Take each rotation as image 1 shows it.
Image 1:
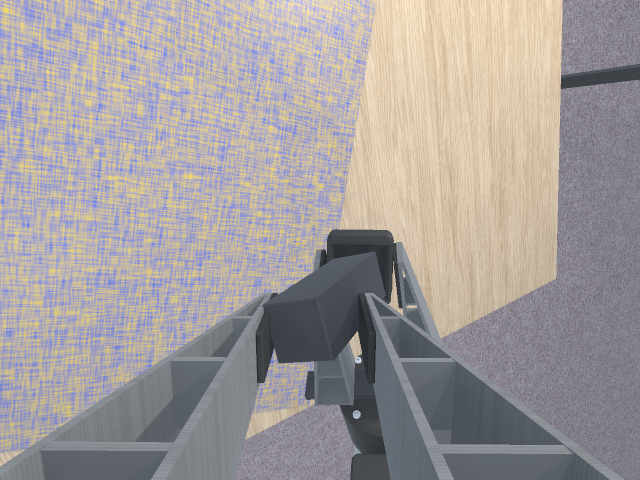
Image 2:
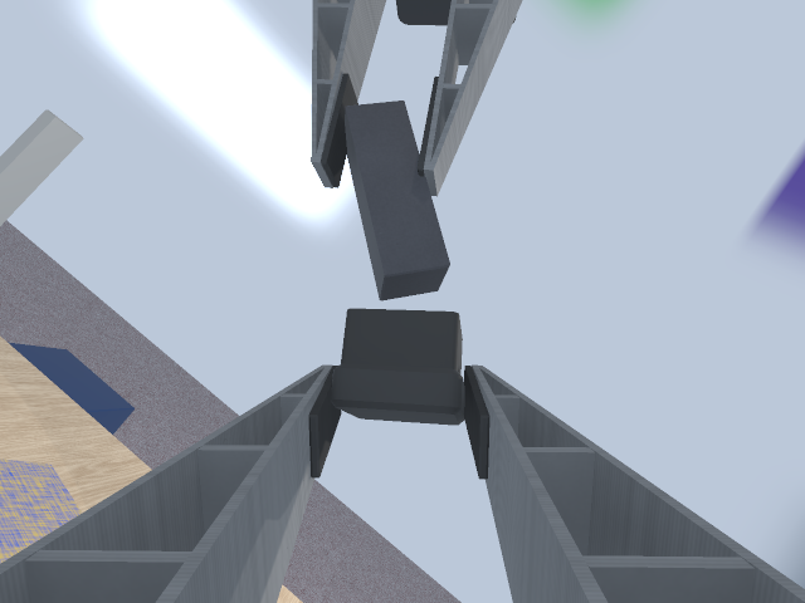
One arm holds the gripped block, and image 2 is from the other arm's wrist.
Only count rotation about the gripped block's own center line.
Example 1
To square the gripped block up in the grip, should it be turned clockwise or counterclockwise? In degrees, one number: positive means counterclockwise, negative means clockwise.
-15.3
